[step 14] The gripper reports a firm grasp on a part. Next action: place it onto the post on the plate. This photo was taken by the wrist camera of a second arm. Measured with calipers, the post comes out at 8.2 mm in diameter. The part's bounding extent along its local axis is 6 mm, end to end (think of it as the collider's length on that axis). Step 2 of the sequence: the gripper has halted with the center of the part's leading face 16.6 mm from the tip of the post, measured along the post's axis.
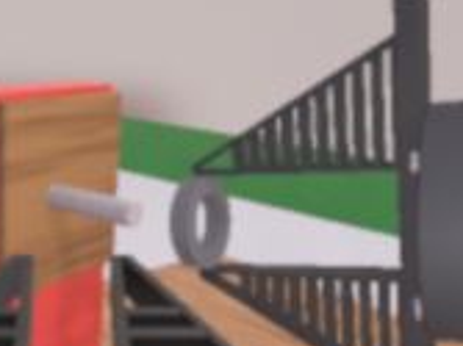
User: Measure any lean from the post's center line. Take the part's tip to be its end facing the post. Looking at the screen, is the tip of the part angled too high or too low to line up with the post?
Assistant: Too low

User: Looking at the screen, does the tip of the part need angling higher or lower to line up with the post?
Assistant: Higher

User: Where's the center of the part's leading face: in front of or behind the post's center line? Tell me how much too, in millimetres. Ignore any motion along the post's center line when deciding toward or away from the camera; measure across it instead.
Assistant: Behind, 5 mm

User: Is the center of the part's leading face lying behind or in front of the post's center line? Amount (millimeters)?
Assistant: Behind, 5 mm

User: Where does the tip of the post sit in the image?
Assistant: (135, 214)

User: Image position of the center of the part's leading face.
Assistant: (192, 221)

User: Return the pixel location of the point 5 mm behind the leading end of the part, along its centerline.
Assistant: (207, 221)

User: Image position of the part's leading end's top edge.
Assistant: (195, 175)

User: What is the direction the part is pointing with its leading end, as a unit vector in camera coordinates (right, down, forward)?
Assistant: [-0.78, -0.02, 0.62]

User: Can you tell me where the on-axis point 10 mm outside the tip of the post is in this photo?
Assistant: (164, 220)

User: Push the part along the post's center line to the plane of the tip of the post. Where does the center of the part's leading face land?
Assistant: (144, 211)

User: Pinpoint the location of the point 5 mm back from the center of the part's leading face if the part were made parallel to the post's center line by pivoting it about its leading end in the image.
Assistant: (207, 224)
